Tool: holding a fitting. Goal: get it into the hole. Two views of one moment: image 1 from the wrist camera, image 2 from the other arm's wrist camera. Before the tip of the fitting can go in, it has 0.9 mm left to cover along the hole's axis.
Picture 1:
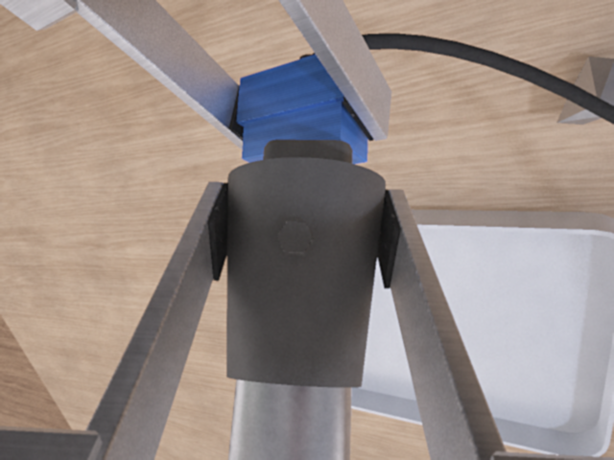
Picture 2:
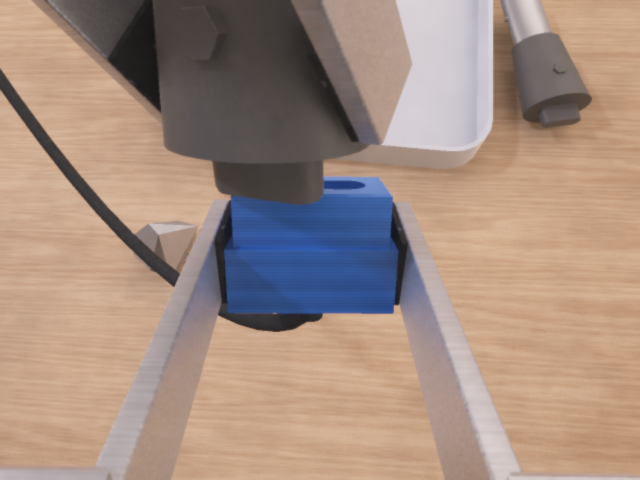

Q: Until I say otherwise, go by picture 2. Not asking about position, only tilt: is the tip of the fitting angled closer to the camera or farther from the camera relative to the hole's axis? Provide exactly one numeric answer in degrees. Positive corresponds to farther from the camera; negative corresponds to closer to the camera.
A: 5

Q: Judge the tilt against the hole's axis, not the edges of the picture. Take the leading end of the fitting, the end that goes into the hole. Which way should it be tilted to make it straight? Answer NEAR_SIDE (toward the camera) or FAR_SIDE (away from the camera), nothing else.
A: NEAR_SIDE

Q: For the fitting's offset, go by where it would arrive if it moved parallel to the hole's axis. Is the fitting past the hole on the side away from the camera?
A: No

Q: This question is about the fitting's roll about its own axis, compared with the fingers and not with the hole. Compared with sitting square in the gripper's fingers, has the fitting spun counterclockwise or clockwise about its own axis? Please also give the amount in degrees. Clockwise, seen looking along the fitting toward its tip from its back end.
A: counterclockwise, 5°

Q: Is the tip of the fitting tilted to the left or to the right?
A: The tip is tilted to the right.

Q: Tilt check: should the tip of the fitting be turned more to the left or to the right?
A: left

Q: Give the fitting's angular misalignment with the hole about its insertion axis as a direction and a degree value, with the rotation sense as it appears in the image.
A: clockwise 26 deg

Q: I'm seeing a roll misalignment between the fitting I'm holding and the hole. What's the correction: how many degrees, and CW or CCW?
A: 26° CCW

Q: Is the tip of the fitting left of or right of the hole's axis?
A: left

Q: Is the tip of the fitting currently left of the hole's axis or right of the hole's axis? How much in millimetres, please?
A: left, 8.2 mm
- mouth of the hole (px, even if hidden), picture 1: [303, 161]
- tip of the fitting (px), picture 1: [308, 146]
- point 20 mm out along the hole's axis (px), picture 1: [299, 234]
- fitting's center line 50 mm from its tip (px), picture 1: [294, 369]
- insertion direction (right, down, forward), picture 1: [0.05, -0.98, 0.19]
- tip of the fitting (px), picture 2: [268, 192]
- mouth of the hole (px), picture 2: [311, 184]
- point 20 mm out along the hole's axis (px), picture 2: [312, 78]
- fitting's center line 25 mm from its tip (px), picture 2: [255, 38]
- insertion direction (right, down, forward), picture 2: [-0.01, 0.94, 0.33]
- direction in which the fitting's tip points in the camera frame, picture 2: [0.04, 0.91, 0.42]
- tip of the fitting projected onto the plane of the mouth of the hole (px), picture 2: [268, 197]
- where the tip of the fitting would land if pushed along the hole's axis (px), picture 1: [308, 143]

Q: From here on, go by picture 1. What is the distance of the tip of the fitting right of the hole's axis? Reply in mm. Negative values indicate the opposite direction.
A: 1.0

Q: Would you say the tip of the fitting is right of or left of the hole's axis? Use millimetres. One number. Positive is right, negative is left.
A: 1.0
